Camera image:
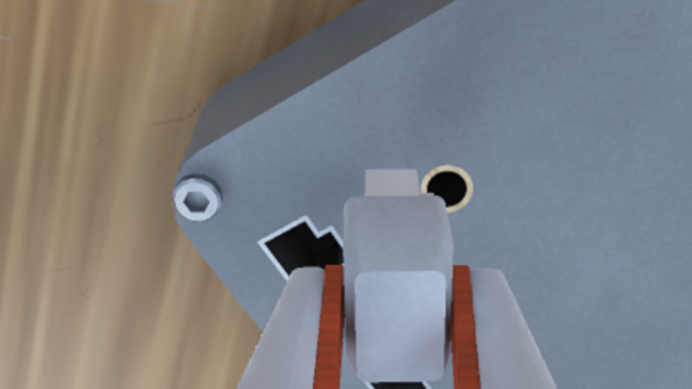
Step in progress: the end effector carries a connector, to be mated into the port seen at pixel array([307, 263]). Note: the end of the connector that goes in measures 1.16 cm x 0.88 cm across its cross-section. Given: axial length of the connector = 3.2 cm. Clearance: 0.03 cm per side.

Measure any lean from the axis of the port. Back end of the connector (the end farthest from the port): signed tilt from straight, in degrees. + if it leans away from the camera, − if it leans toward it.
-5°
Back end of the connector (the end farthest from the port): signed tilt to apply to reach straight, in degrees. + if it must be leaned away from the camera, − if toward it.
5°
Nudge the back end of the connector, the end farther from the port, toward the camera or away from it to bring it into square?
Away from it
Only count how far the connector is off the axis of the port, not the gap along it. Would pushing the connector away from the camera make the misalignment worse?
No
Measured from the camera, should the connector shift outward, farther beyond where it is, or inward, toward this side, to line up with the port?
Outward
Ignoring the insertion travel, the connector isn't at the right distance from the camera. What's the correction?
Move it farther from the camera.
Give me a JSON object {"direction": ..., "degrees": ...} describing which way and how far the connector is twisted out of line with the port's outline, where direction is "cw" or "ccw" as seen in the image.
{"direction": "cw", "degrees": 31}
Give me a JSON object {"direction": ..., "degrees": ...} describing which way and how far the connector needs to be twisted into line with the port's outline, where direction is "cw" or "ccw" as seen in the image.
{"direction": "ccw", "degrees": 31}
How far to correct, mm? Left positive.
11 mm
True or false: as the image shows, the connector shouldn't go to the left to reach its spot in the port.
False
